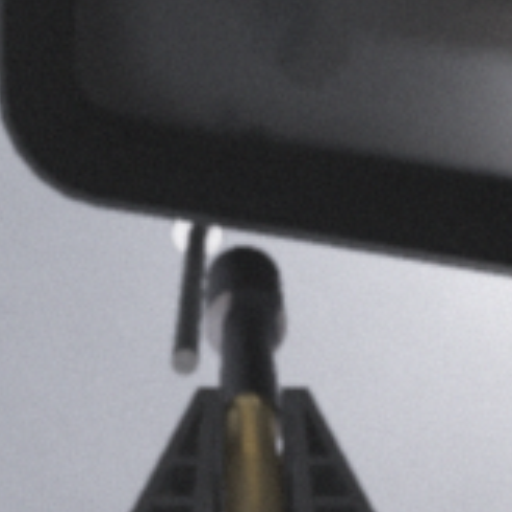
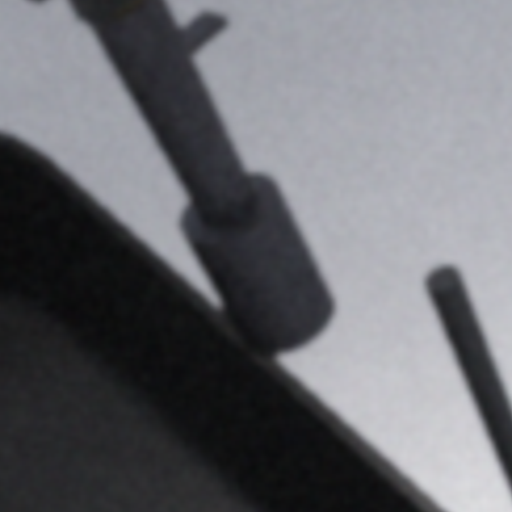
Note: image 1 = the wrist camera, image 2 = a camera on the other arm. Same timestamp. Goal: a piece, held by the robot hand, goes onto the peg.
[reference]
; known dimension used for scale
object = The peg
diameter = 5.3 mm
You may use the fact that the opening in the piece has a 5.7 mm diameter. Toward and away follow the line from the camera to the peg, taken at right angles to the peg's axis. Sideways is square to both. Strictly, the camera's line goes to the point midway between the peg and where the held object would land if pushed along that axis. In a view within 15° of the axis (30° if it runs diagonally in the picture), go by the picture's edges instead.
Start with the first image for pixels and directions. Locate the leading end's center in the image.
(243, 279)
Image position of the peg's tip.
(184, 362)
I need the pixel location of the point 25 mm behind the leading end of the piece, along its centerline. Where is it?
(246, 339)
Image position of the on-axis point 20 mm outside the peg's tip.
(179, 416)
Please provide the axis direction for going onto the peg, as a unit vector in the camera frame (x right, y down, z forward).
[-0.01, -0.40, 0.92]
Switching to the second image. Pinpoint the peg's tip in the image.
(442, 278)
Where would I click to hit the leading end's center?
(288, 320)
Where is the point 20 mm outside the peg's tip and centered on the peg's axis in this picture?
(396, 163)
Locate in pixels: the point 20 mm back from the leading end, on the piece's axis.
(229, 207)
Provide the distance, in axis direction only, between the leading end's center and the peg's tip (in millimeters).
2.7
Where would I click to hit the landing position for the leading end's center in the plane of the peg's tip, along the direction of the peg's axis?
(295, 335)
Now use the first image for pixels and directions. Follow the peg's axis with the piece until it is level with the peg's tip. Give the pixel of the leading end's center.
(243, 274)
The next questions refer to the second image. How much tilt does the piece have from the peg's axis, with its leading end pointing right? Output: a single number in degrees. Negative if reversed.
+1.2
